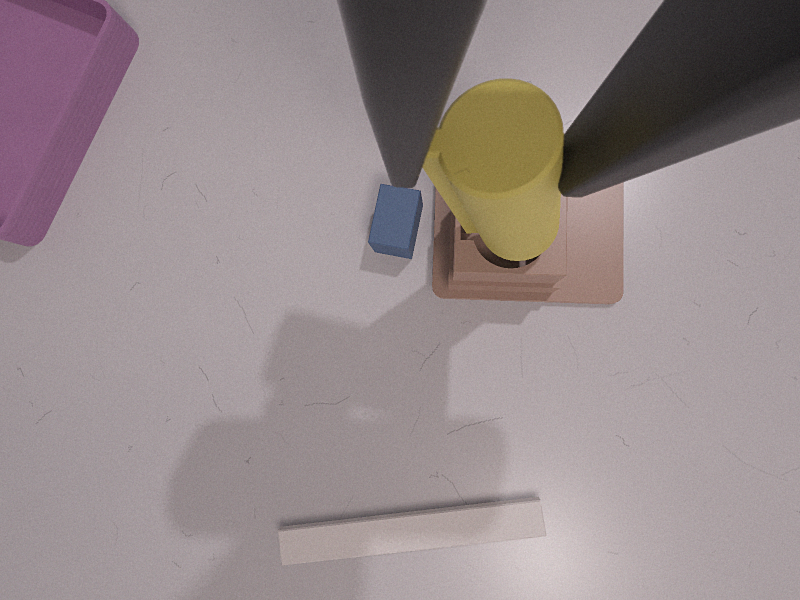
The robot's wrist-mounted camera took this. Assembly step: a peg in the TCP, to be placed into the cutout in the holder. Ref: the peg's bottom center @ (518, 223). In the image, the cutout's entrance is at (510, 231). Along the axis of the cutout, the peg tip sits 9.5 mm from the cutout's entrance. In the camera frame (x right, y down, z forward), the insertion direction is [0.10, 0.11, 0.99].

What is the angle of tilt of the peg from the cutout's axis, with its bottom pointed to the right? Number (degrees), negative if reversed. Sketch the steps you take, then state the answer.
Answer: Bottom at (518, 223)
50 mm back along its center line: (508, 182)
If it were straight, that would be at (540, 181)
The difference has a component of 31.4 px to the left
At about 3.44 px/mm, that's 31.4 / 3.44 = 9.1 mm
Its tail end leans asin(9.1 / 50) = 10° that way, so its bottom points to the right
=> 10

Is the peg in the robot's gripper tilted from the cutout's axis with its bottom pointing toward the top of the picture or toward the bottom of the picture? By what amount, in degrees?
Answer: down, 1°
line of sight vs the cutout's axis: 14°
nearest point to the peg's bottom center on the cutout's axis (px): (513, 225)
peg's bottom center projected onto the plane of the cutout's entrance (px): (515, 228)
